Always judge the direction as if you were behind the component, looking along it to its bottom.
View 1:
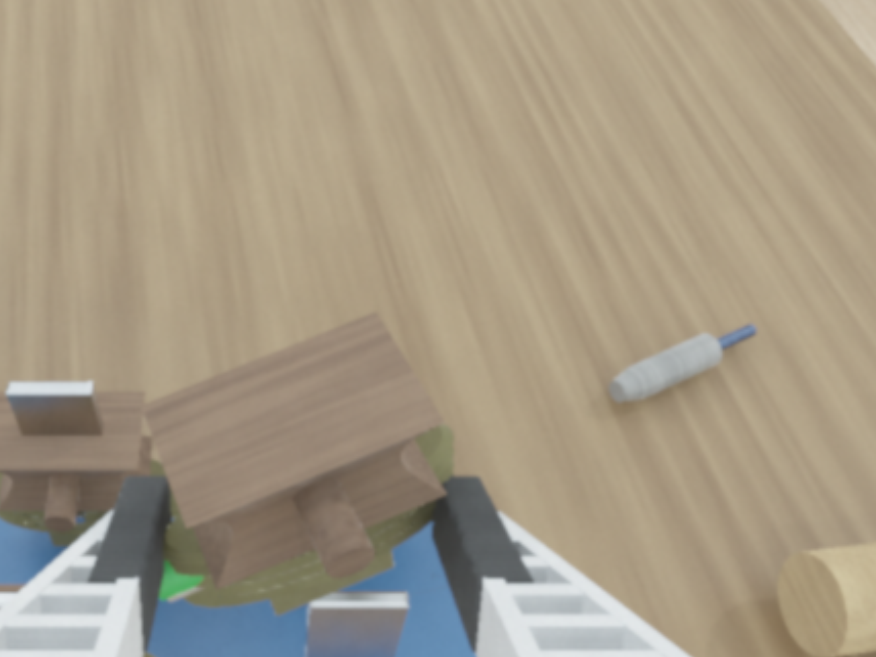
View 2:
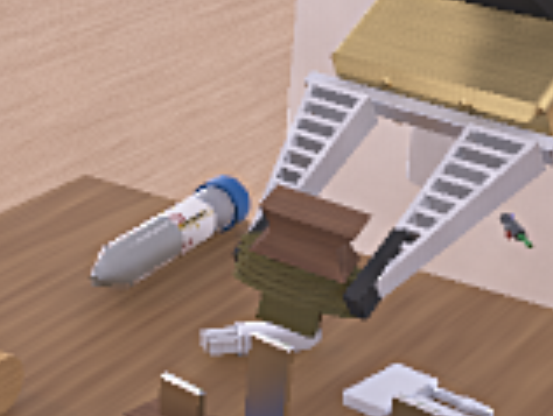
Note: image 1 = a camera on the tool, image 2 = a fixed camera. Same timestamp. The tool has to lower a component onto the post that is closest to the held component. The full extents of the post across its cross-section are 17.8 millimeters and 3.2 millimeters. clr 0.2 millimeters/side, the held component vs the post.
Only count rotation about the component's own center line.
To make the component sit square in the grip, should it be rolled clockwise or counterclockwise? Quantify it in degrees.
clockwise, 20°
